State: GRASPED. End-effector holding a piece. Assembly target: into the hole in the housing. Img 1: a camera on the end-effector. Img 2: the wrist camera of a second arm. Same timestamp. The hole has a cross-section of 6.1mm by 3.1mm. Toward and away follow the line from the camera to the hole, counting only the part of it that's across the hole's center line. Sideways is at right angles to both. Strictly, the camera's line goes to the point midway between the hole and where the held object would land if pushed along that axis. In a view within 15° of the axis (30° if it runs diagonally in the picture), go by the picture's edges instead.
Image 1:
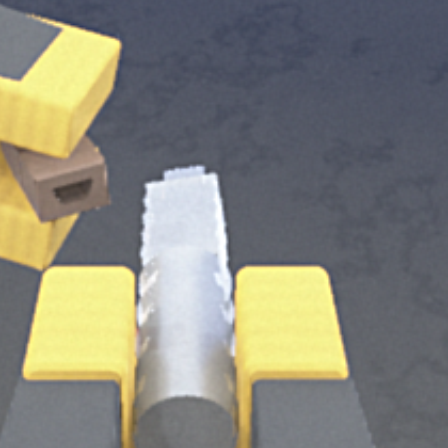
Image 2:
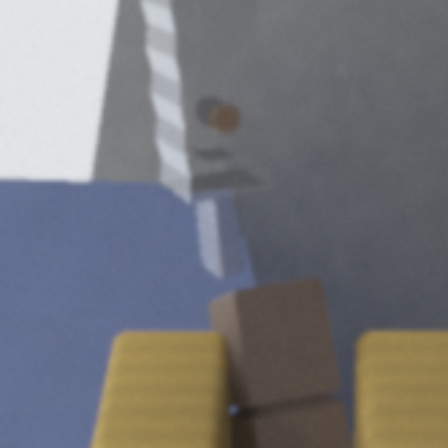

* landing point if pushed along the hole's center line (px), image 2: [230, 303]
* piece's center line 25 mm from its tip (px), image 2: [198, 9]
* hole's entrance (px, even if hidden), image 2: [263, 288]
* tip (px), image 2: [224, 268]
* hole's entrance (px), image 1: [73, 192]

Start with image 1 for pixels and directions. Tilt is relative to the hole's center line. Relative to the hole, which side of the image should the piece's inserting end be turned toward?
Left

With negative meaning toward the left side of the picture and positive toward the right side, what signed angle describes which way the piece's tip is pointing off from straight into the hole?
+19°
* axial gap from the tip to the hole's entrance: 3.4 mm
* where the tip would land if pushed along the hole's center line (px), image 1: [176, 167]
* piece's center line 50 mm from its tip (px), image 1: [185, 401]
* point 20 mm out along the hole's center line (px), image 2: [224, 60]
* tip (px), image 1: [185, 176]

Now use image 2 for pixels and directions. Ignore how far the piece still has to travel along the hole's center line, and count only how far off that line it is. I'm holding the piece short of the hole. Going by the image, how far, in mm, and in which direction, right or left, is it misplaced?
3.1 mm, left
